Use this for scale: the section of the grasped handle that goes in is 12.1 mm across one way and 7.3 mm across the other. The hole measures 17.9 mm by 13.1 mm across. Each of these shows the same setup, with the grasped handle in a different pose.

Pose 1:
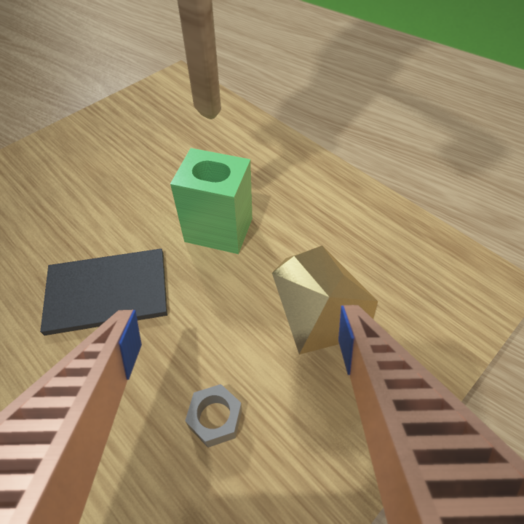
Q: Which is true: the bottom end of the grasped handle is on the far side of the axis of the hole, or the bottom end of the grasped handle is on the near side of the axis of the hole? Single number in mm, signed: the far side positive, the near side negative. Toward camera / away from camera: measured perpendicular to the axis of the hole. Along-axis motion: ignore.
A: +6
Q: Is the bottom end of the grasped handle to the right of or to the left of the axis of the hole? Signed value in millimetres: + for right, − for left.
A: +2
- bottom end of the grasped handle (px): [208, 114]
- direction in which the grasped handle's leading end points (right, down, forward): [-0.02, 0.46, 0.89]

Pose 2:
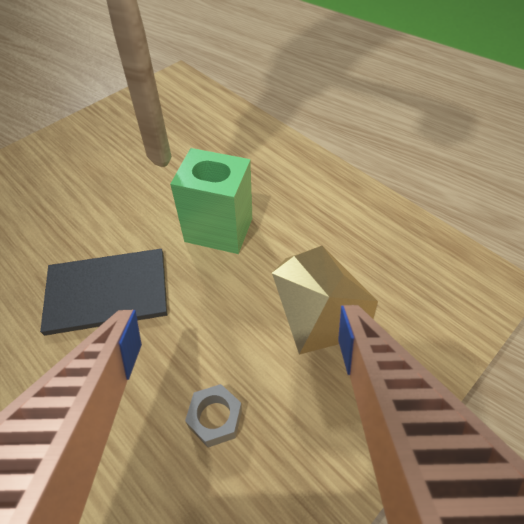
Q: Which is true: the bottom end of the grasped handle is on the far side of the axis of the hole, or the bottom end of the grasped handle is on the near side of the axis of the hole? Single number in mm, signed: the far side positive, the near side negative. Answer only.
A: +9
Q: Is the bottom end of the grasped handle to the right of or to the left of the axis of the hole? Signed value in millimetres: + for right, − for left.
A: -22
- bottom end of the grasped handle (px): [160, 163]
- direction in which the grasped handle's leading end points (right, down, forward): [0.01, 0.62, 0.78]
